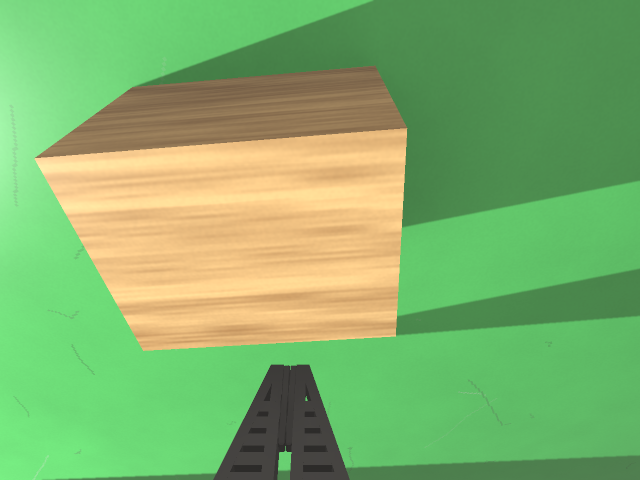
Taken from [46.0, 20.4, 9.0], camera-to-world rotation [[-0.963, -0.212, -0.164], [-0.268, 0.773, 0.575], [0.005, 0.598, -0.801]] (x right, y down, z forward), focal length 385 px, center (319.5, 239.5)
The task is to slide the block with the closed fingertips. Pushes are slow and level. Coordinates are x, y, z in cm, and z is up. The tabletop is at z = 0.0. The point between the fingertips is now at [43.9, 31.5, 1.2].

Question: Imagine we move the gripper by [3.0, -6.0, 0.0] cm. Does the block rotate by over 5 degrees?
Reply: Yes

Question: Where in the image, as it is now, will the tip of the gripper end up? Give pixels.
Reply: [221, 201]

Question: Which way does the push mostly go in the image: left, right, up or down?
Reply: up

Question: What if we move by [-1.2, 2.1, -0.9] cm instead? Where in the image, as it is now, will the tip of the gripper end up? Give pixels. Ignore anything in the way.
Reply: [309, 385]

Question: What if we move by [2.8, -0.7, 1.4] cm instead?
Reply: [196, 383]

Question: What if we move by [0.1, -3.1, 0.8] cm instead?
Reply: [310, 328]

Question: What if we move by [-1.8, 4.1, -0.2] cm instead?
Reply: [310, 429]

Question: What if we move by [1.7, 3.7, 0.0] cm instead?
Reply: [226, 418]
